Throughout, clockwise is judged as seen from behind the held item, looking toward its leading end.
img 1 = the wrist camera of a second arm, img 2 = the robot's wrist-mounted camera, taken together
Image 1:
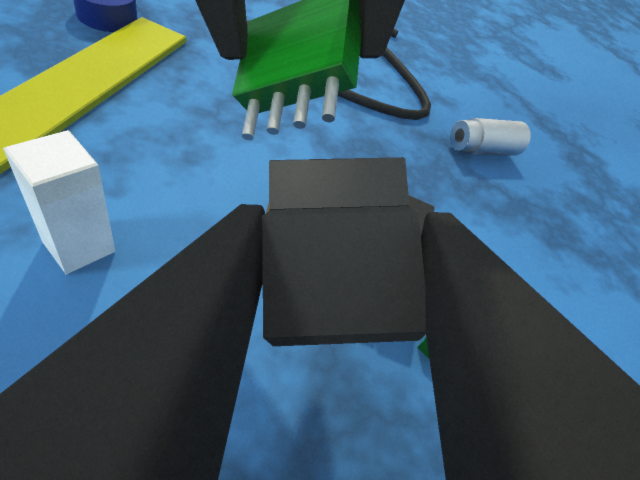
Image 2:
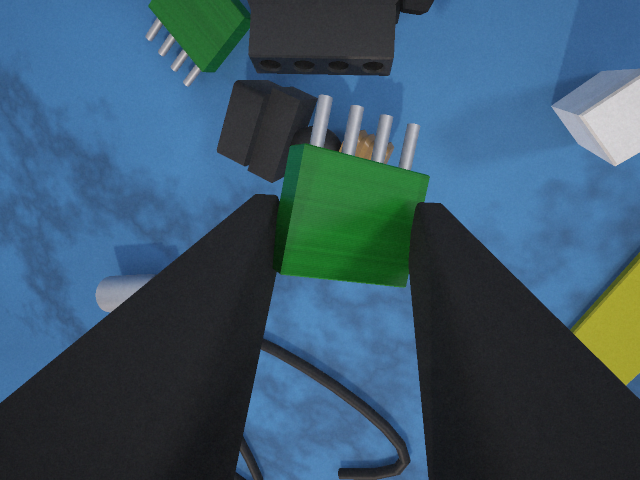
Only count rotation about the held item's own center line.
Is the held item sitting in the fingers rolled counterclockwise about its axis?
no
